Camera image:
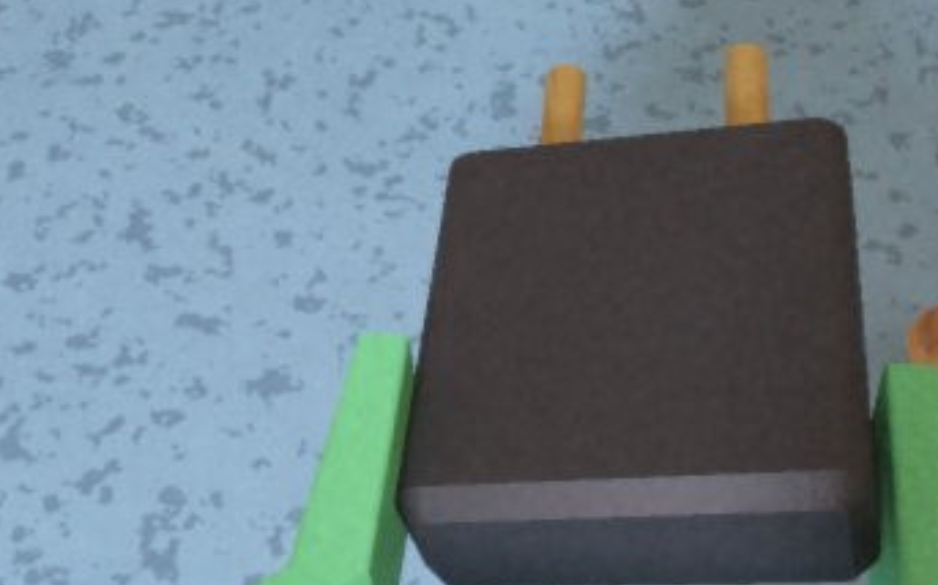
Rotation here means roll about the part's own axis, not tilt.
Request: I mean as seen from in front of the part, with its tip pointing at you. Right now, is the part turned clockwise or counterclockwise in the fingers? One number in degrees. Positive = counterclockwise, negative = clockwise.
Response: -11
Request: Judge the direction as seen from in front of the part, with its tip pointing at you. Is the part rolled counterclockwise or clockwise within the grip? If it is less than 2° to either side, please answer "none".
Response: Clockwise
